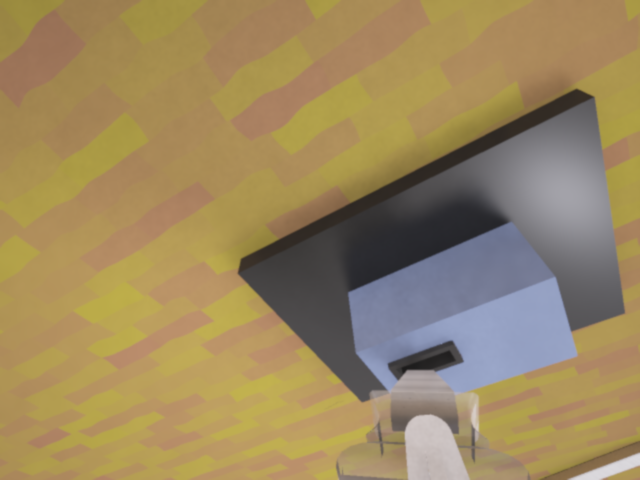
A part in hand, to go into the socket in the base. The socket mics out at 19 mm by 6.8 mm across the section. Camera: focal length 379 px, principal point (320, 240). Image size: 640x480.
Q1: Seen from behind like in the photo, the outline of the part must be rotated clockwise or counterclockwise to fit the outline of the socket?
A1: counterclockwise
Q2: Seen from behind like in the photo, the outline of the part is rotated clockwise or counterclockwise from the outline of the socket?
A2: clockwise
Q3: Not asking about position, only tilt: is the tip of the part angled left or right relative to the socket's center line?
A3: Right
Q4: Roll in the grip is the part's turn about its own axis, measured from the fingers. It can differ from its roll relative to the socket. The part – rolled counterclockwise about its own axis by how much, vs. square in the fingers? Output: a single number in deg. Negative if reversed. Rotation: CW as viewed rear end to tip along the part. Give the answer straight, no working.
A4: 1
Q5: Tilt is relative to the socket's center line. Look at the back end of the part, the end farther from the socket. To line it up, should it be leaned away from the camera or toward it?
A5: Away
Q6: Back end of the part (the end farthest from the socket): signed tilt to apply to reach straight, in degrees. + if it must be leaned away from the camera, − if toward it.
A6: 14°
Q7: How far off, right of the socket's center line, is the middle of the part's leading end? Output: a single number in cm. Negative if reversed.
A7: -0.25
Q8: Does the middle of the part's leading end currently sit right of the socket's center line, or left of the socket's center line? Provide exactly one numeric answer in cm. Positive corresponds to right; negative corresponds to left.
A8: -0.25
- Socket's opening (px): (426, 365)
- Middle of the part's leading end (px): (420, 373)
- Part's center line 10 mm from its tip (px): (422, 397)
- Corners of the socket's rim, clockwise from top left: (396, 369), (449, 350), (456, 360), (403, 379)
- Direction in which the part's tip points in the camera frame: [0.18, -0.43, 0.89]
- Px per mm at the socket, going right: 3.0
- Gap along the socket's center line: 0.31 cm
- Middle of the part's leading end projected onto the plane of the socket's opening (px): (418, 365)
